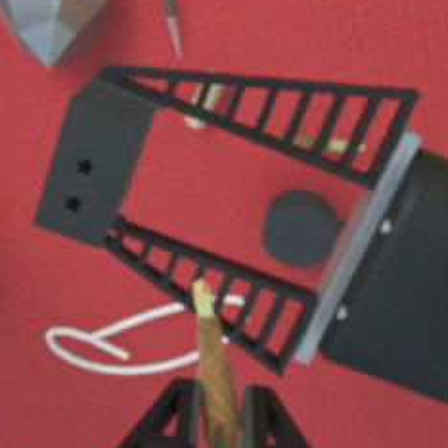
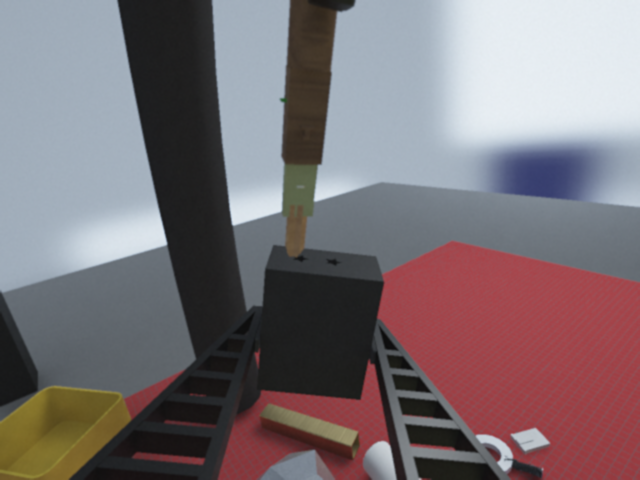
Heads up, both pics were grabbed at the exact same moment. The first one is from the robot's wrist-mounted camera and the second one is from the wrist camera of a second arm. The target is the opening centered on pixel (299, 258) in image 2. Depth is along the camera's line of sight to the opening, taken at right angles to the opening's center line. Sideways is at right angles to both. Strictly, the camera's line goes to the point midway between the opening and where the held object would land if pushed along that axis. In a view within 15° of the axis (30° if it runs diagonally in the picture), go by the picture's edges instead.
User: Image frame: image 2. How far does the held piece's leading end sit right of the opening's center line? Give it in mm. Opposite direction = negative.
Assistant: -1.9
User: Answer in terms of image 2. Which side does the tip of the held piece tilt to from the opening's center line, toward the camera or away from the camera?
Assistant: away
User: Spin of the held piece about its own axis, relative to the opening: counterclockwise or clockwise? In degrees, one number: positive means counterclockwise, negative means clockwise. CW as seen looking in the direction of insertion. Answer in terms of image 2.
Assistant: 16
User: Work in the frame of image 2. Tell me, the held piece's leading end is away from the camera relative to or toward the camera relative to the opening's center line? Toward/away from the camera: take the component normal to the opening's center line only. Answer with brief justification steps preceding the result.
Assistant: Image 2: tip at (293, 254), opening at (299, 258)
Image 1: tip at (200, 283), opening at (73, 204)
Let g be the gap along the axis, d the offset away from image 2's camera, and s the offset to the right in image 2
s ≈ -1.9 mm
In image 2 it looks 0.8 mm out along the axis: 0.91 g + 0.42 d = 0.8
In image 1 it looks 42.4 mm across the axis (right is positive): -0.96 d - 0.29 s = 42.4
Solving: g = 21.0 mm, d = -43.6 mm
Final answer: toward
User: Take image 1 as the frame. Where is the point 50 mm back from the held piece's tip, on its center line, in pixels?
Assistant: (217, 391)
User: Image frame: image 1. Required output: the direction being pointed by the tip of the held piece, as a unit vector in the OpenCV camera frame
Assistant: [-0.13, -0.45, 0.88]
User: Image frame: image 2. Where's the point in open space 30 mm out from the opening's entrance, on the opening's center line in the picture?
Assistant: (307, 181)
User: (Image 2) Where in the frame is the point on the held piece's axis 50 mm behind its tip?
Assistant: (312, 23)
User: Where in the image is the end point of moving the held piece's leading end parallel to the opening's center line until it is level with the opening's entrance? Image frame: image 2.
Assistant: (286, 324)
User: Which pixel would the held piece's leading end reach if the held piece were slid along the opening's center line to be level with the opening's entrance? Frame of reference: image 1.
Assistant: (204, 254)
